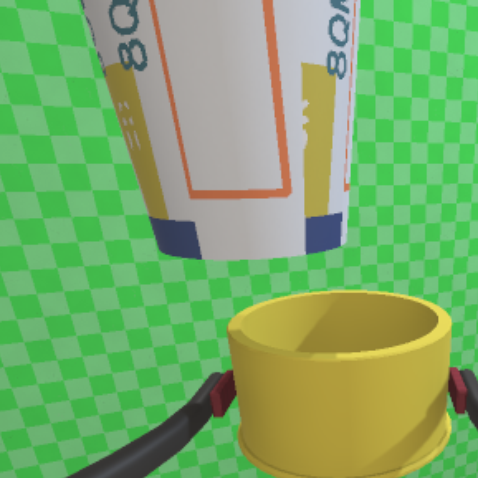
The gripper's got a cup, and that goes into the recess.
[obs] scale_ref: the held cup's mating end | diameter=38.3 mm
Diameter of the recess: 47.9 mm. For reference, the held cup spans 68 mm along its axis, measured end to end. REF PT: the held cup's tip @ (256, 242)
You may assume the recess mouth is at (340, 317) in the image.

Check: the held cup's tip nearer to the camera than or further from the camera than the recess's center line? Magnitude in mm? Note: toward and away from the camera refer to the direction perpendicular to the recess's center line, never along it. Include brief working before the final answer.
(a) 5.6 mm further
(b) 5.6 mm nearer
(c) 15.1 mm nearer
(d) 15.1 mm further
Tip at (256, 242), recess at (340, 317)
Gap along the axis ≈ 19.2 mm
Pushed straight in, it lands at (266, 329)
Its miss has a component of 7.3 px nearer to the camera
Scale that way ≈ 1.3 px/mm
Offset = 7.3 / 1.3 = 5.6 mm
Answer: b
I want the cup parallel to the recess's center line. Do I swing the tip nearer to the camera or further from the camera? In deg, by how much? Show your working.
Tip at (256, 242)
30 mm back along its center line: (235, 73)
If it were straight, that would be at (235, 73)
The difference has a component of 0.0 px nearer to the camera
At about 0.97 px/mm, that's 0.0 / 0.97 = 0.0 mm
Its tail end leans asin(0.0 / 30) = 0° that way
Answer: 0°
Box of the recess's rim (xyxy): [241, 292, 438, 353]
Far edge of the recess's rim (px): (333, 293)
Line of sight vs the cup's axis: 81°
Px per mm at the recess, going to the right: 4.1
